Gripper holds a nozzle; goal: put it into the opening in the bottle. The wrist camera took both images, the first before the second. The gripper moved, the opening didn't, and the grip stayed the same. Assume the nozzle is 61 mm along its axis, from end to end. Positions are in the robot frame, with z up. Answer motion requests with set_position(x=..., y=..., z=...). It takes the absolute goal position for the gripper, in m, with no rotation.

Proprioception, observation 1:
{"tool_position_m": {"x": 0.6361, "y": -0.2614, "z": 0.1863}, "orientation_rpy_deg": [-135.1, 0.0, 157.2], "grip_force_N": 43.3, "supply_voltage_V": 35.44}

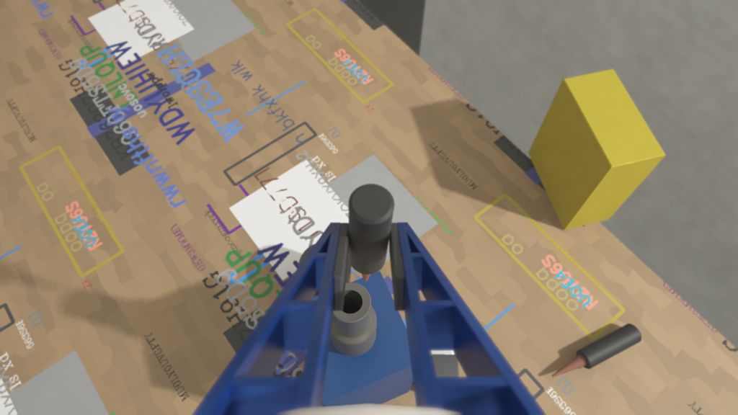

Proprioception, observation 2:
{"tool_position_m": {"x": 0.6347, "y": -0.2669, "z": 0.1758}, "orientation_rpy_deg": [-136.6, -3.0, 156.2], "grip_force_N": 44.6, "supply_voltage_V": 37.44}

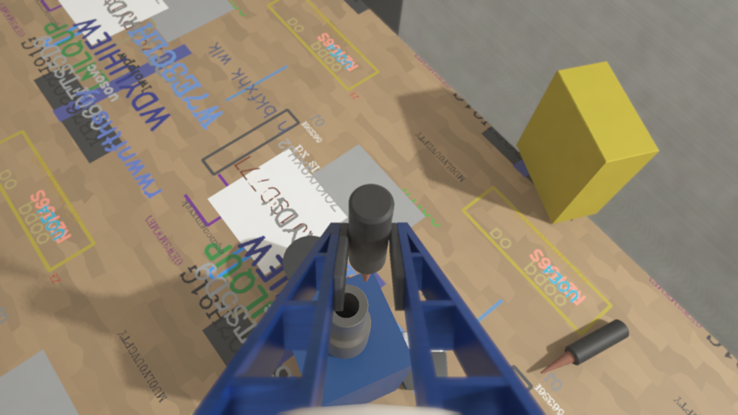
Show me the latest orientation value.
[-136.6, -3.0, 156.2]

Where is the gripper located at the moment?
{"x": 0.6347, "y": -0.2669, "z": 0.1758}
